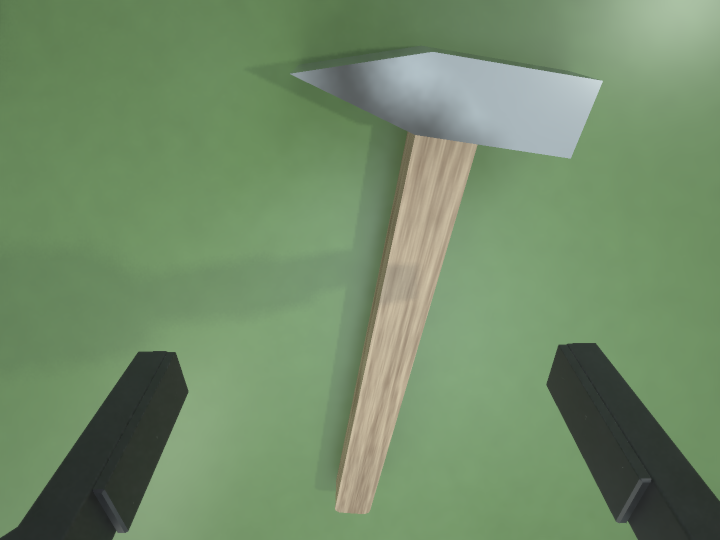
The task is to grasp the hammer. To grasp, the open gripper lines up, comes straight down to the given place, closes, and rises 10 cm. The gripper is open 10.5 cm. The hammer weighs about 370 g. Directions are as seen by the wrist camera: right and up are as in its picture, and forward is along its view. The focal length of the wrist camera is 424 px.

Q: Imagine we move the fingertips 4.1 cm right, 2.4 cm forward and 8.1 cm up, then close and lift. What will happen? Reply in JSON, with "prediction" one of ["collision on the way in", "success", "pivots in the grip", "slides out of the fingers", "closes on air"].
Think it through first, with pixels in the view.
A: Open fingertips: (331, 118) and (637, 112)
Their height above the table: 0.9 cm
Way in: clear.
The fingers overlap it by 1.5 cm from their tips.
Width at the pads: 6.7 cm
Once gripped, the pads press on it about 15° from head-on.
Weight: about 370 g
Center of mass: (447, 149), 1.2 cm horizontally from the middle of where it's gripped
The pads can hold that.
Answer: {"prediction": "success"}

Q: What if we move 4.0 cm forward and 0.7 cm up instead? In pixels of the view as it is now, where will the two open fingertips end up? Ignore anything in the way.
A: (227, 327) and (503, 322)

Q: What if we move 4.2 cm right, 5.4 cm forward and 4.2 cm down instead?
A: (339, 442) and (593, 437)

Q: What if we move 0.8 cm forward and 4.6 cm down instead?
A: (195, 515) and (540, 509)

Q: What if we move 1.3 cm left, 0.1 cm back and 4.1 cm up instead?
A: (134, 225) and (505, 218)

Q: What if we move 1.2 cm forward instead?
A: (199, 362) and (533, 356)

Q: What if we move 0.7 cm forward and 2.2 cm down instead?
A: (191, 438) and (540, 431)

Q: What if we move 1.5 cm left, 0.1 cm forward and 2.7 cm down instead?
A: (131, 464) and (496, 457)
